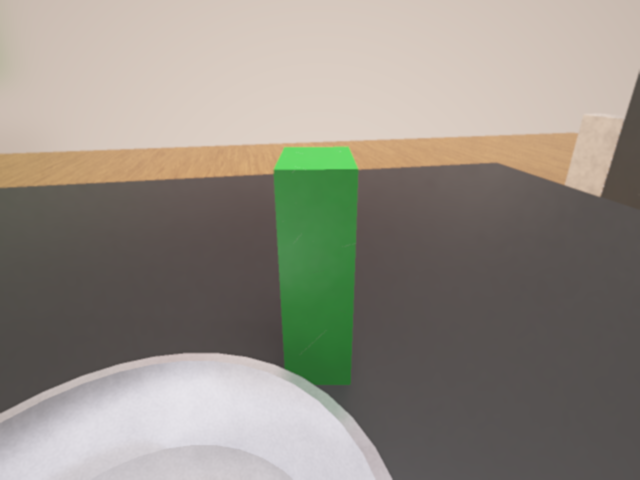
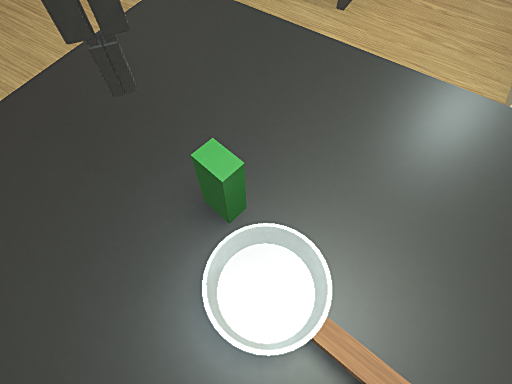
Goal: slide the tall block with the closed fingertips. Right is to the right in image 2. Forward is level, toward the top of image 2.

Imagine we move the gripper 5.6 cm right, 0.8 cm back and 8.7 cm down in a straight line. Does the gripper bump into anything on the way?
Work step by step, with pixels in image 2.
Path of the gripper's tip: (124, 88) to (214, 164)
Height above the table: 15.2 cm to 6.5 cm
After 7.7 cm, a finger hits the tall block at (198, 153).
Answer: Yes
